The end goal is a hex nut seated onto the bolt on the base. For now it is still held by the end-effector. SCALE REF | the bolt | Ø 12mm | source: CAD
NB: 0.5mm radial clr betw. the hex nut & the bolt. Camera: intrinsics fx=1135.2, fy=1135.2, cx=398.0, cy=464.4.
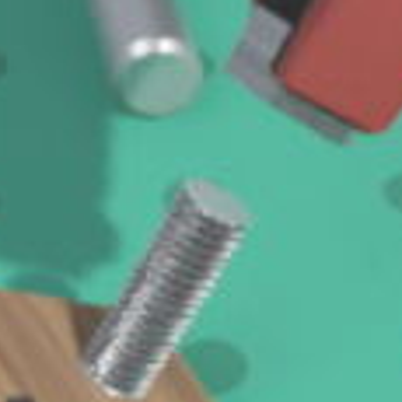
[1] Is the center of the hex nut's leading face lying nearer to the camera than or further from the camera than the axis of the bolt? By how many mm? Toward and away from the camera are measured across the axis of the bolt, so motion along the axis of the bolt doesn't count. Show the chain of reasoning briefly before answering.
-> Leading end at (288, 110), bolt at (219, 200)
Gap along the axis ≈ 17.7 mm
Pushed straight on, it lands at (228, 208)
Its miss has a component of 1.7 px nearer to the camera
Scale that way ≈ 2.19 px/mm
Offset = 1.7 / 2.19 = 0.8 mm
So: 0.8 mm nearer
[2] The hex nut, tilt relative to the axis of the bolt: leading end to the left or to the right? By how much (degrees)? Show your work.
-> Leading end at (288, 110)
10 mm back along its center line: (323, 48)
If it were straight, that would be at (325, 50)
The difference has a component of 2.9 px to the left
At about 7.22 px/mm, that's 2.9 / 7.22 = 0.4 mm
Its rear end leans asin(0.4 / 10) = 2° that way, so its leading end points to the right
So: 2 degrees right
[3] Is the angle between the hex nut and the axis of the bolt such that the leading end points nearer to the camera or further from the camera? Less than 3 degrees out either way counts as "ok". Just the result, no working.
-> nearer
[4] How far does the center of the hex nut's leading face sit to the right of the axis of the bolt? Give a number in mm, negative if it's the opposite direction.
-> +1.8
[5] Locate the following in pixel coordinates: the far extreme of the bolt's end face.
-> (226, 190)
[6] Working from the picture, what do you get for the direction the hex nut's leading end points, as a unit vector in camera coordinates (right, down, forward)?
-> [-0.52, 0.80, 0.29]
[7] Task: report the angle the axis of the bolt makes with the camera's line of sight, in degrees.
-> 71
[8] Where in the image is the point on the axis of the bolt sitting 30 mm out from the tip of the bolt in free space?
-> (323, 28)
